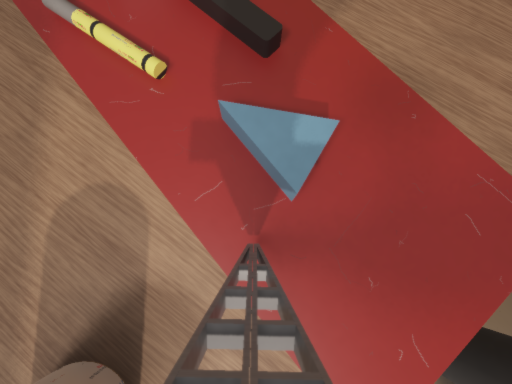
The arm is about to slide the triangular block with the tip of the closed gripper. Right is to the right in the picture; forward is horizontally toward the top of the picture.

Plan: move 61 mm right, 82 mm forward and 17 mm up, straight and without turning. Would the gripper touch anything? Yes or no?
Yes
